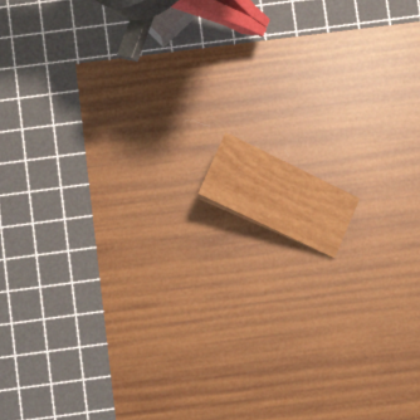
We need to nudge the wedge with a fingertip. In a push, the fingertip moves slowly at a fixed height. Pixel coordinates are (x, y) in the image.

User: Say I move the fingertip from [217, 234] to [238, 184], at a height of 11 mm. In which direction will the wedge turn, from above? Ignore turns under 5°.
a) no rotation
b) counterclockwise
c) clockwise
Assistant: c
